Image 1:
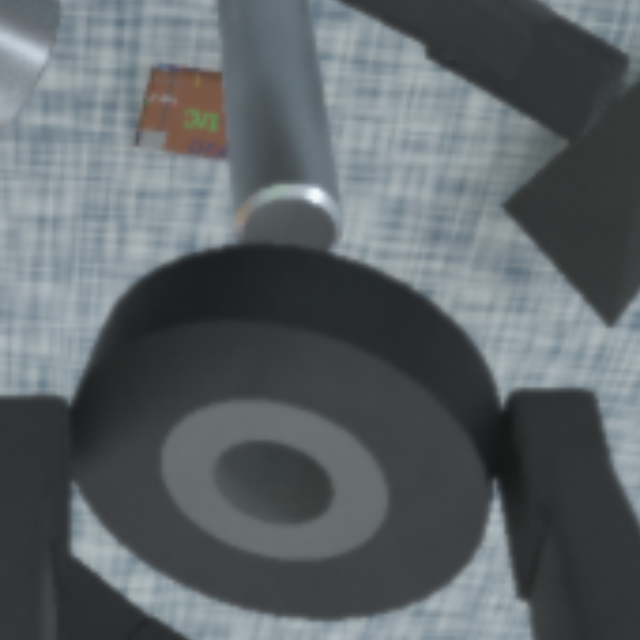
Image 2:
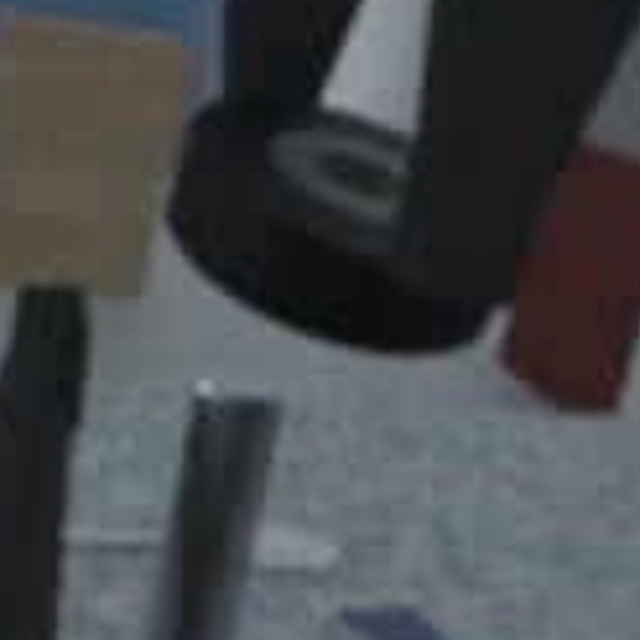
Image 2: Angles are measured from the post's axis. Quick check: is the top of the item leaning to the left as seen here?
No.
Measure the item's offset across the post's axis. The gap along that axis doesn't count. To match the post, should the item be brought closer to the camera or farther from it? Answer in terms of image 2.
Closer
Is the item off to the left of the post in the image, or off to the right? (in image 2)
It's off to the right.
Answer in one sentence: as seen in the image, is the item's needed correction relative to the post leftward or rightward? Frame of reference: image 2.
Its needed correction is leftward.
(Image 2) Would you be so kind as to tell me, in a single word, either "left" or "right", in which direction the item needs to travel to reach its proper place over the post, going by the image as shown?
left
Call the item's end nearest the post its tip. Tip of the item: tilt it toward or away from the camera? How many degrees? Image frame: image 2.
Toward, 13°
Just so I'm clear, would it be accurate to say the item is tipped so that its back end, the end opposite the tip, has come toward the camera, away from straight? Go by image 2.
Yes
